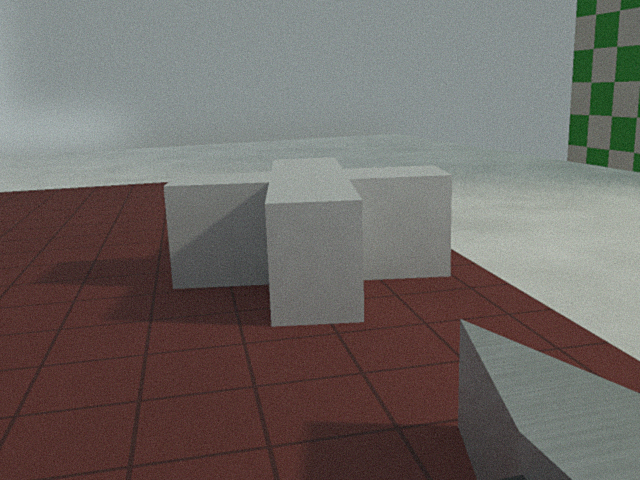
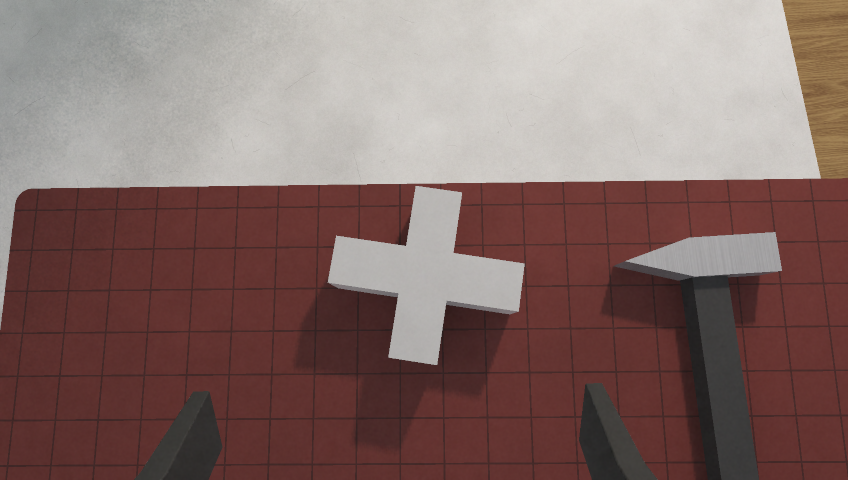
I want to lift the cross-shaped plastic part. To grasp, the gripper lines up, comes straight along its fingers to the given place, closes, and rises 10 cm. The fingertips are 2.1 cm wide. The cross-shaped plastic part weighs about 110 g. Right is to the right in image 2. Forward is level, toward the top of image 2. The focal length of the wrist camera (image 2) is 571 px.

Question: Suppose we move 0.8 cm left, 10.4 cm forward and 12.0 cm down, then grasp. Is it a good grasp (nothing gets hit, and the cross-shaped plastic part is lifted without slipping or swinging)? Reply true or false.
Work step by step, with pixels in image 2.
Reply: Open fingertips: (299, 182) and (498, 177)
Their height above the table: 2.6 cm
Way in: clear.
The fingers overlap it by 1.5 cm from their tips.
Width at the pads: 2.4 cm
Once gripped, the pads press on it head-on.
Weight: about 110 g
Center of mass: (426, 276)
The pads can hold that.
Answer: true
